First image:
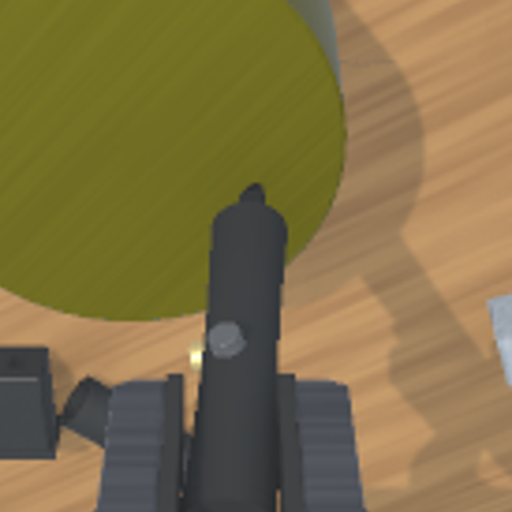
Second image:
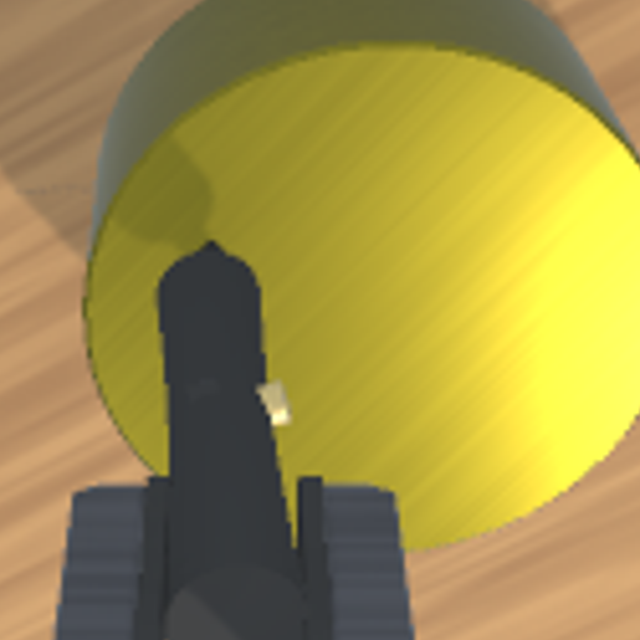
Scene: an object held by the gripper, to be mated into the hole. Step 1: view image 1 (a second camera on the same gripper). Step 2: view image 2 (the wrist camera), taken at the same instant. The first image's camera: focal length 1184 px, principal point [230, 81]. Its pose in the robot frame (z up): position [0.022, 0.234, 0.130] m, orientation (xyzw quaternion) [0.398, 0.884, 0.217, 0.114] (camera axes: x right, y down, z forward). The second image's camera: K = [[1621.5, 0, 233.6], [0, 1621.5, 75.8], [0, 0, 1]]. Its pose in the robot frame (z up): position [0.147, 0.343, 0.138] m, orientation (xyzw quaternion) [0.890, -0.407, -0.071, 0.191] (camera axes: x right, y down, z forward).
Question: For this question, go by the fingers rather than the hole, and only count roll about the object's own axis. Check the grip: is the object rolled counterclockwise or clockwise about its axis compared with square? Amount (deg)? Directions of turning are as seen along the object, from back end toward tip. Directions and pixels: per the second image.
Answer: Hard to tell from this view: somewhere between 0.0 deg and 37.0 deg counterclockwise. A closer look or another angle would help.
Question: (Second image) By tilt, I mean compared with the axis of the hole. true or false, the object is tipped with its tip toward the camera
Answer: false
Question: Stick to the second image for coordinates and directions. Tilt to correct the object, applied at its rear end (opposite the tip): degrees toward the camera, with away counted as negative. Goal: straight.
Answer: -2.6°
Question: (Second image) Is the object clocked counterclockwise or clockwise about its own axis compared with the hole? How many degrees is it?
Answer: Unclear from this view: somewhere between 48.0 deg clockwise and 10.0 deg clockwise. I'd look again from closer, or from another side.
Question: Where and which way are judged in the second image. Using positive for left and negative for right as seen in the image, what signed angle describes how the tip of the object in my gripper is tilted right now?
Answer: 1.7°
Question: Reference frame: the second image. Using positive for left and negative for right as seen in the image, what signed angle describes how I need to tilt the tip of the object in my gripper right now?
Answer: -1.7°
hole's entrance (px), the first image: [251, 194]
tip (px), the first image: [252, 195]
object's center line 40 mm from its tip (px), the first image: [235, 426]
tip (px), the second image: [205, 258]
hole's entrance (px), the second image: [205, 257]
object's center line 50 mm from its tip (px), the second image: [235, 593]
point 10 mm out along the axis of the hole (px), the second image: [207, 311]
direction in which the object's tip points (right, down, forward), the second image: [-0.06, -0.36, 0.93]
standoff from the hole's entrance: 0.2 mm
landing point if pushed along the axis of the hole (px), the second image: [205, 256]
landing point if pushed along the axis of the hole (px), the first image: [252, 194]
